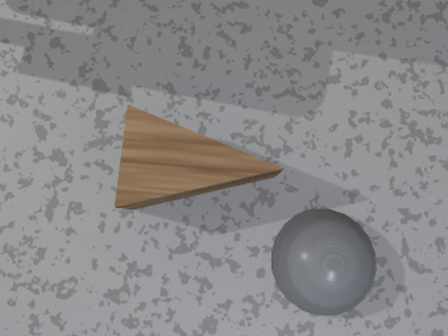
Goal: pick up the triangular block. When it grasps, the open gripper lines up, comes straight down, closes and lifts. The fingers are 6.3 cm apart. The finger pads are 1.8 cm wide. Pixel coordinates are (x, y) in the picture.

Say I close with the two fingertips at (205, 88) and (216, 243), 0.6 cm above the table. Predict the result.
It's held firmly, and lifts cleanly.
